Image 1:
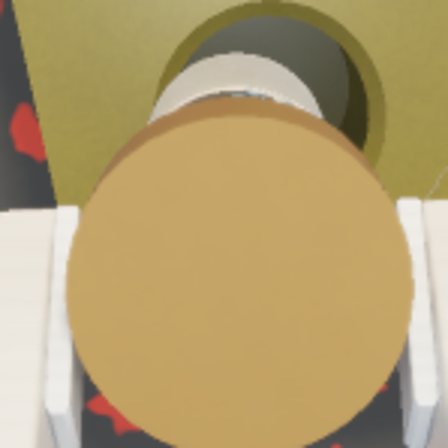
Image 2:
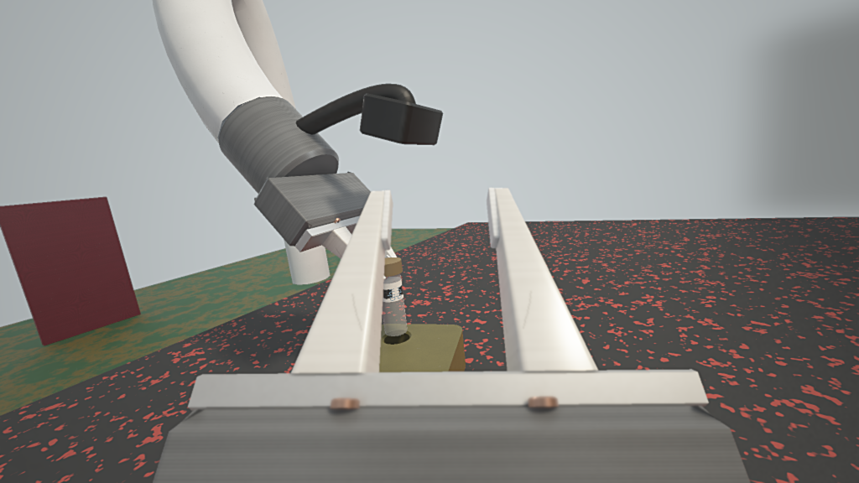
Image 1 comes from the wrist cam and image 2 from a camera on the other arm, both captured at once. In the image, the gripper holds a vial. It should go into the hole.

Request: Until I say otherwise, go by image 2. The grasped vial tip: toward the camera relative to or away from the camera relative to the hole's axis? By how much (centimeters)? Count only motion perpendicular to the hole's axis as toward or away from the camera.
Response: Away, 0.36 cm
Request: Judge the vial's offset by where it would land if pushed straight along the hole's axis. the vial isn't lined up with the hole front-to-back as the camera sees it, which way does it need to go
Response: forward, toward the camera
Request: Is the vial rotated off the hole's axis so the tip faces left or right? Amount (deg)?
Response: 0 degrees
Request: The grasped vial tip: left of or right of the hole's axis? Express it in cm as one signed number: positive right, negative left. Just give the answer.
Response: 0.03
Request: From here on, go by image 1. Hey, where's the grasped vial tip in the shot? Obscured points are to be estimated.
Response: (236, 144)
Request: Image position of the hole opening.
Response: (269, 122)
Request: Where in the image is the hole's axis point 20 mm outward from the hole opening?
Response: (277, 157)
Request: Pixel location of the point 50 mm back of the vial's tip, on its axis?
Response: (238, 270)
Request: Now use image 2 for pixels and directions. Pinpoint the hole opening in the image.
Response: (396, 336)
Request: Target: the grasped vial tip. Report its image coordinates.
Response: (396, 332)
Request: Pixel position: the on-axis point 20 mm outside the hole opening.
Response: (393, 311)
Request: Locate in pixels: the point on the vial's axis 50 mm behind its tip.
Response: (388, 268)
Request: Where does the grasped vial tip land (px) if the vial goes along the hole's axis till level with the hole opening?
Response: (396, 334)
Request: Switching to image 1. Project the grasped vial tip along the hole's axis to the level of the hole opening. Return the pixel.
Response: (236, 140)
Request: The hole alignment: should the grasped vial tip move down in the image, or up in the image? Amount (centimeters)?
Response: Up, 0.17 cm
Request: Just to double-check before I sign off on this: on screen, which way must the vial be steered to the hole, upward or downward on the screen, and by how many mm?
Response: Upward, 1.7 mm
